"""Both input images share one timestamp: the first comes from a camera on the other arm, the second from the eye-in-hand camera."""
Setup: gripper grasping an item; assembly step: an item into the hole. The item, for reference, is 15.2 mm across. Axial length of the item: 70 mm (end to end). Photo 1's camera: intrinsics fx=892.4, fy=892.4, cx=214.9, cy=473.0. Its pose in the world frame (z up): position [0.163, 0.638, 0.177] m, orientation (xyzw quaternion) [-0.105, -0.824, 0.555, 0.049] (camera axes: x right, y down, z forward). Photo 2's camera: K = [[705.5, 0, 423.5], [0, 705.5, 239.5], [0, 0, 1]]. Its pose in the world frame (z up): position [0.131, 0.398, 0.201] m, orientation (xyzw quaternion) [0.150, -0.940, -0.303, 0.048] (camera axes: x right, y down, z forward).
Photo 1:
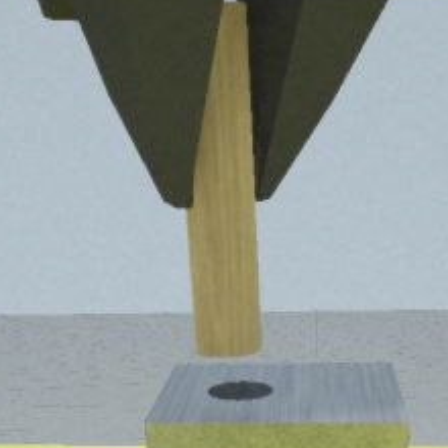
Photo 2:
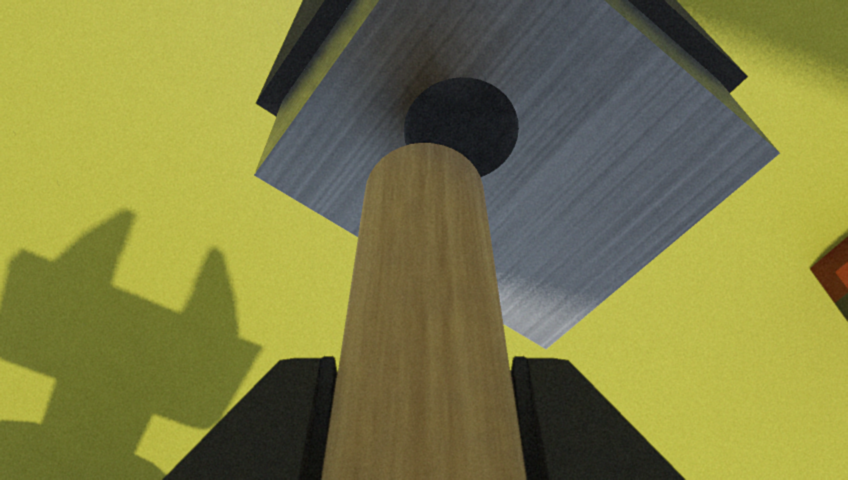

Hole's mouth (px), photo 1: [240, 390]
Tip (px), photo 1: [229, 350]
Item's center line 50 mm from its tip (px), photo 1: [215, 115]
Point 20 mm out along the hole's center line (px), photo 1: [238, 307]
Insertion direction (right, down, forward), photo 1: [0.04, 0.92, 0.38]
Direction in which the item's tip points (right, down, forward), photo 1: [0.06, 0.94, 0.33]
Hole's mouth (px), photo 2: [461, 131]
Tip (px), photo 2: [424, 197]
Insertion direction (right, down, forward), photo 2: [0.00, -0.58, 0.81]
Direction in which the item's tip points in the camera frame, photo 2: [0.00, -0.54, 0.84]
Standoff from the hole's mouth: 0.011 m
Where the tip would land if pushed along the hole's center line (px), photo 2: [424, 154]
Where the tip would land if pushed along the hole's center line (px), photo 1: [230, 398]

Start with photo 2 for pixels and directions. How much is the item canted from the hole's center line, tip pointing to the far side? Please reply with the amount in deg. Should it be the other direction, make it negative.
3

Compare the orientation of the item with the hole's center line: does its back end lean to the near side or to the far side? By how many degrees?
Near side, 3°

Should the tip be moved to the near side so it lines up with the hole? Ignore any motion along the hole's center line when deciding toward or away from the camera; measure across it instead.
Yes

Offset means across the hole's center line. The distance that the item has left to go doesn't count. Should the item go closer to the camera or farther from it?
Closer

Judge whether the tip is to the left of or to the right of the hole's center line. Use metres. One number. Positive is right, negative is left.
-0.005
